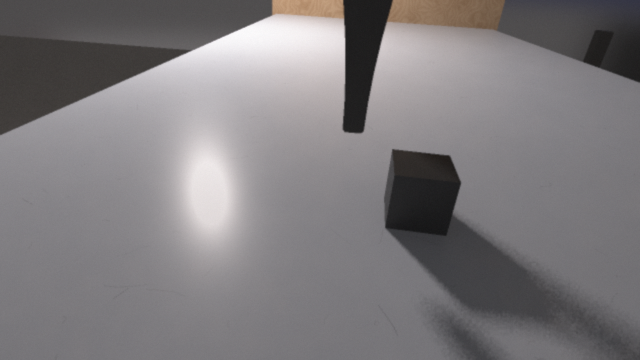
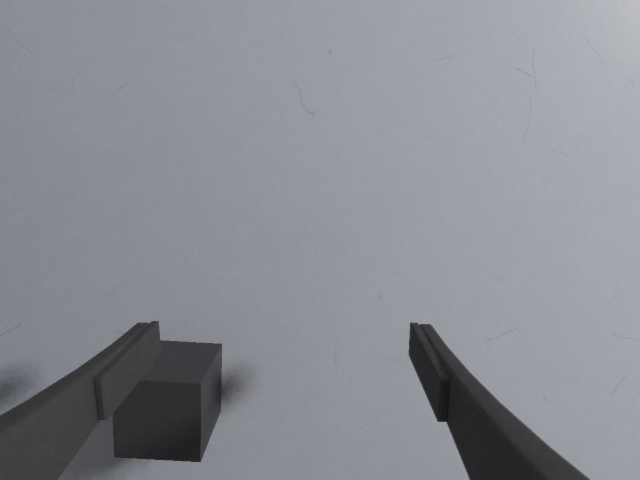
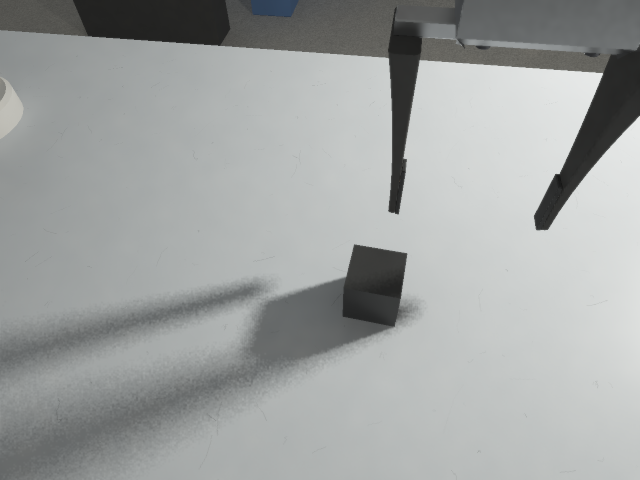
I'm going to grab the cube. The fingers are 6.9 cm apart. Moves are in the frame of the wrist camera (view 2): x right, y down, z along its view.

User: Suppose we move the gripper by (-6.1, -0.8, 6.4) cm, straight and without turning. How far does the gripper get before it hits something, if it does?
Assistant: About 5.6 cm
